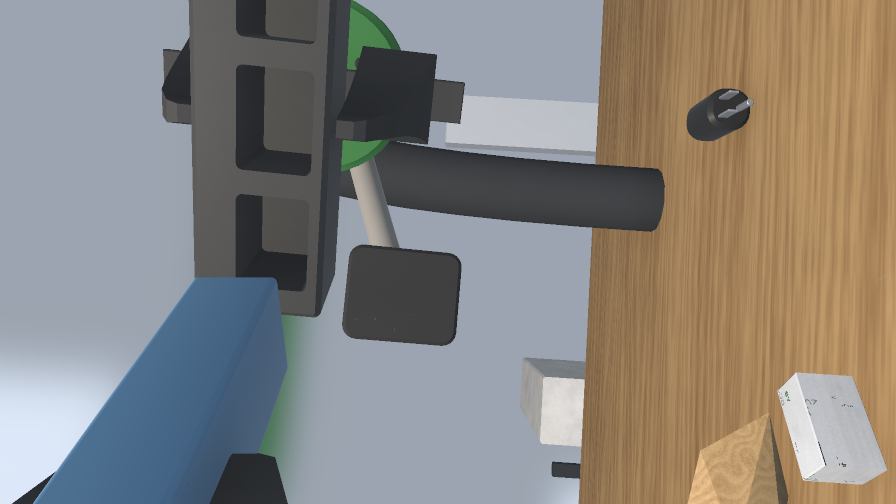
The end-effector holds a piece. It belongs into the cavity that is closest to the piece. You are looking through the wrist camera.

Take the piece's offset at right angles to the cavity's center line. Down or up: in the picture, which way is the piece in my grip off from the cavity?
down

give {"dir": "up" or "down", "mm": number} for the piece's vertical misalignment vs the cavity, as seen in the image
{"dir": "down", "mm": 9}

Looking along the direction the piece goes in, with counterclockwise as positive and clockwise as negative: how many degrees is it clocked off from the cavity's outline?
6.1°

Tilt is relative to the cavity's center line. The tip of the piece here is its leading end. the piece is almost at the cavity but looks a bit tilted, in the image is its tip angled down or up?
its tip is angled up.

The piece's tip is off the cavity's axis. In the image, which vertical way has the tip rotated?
Up

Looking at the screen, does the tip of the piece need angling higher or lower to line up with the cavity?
Lower
